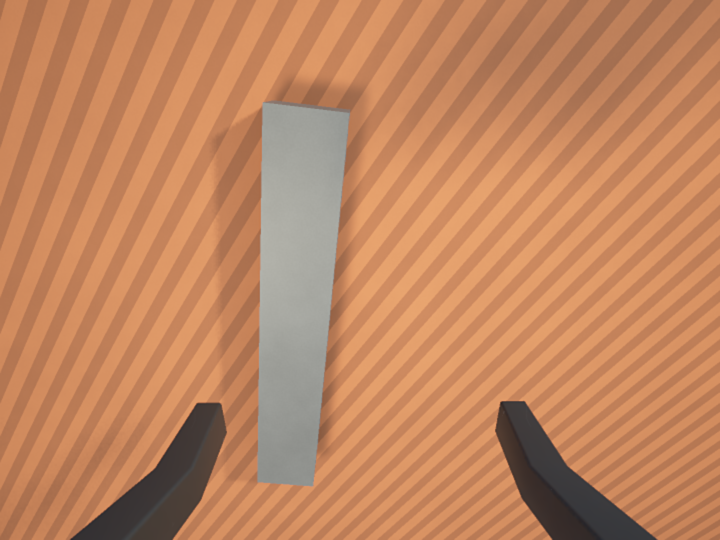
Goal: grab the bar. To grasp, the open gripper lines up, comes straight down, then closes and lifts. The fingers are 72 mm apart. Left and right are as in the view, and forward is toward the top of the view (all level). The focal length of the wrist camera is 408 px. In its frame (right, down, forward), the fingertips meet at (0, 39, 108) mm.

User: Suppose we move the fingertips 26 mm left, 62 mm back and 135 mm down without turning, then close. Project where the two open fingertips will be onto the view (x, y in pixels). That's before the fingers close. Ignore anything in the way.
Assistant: (260, 333) and (375, 332)

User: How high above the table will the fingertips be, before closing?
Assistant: 3 mm

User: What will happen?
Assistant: It's held firmly, and lifts cleanly.

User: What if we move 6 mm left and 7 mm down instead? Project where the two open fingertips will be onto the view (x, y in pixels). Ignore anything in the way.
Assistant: (210, 400) and (469, 399)

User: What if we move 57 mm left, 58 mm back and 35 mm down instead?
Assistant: (126, 464) and (306, 463)
